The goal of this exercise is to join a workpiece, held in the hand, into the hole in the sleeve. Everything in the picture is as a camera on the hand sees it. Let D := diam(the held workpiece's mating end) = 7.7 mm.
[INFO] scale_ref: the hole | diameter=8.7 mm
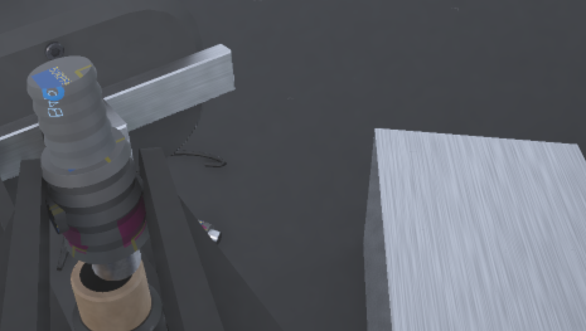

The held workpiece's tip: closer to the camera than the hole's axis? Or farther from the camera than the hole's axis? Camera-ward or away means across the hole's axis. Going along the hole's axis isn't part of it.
Closer
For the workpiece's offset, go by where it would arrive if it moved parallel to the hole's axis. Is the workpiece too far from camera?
No
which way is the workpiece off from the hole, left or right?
right
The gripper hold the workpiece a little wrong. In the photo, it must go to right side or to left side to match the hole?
Left side
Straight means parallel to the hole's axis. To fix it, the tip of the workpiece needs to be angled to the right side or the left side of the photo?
It needs to be angled to the left side.
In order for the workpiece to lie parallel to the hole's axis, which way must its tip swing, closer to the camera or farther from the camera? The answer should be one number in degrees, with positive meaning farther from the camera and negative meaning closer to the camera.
0
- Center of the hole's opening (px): (106, 271)
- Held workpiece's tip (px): (117, 263)
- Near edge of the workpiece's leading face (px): (121, 280)
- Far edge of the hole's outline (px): (102, 252)
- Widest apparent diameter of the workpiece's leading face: 50 px
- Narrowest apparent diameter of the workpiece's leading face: 35 px
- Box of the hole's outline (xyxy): [79, 251, 133, 292]
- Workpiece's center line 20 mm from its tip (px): (84, 156)
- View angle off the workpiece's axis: 48°
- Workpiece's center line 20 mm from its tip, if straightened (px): (90, 155)
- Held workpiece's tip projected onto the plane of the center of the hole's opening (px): (120, 275)
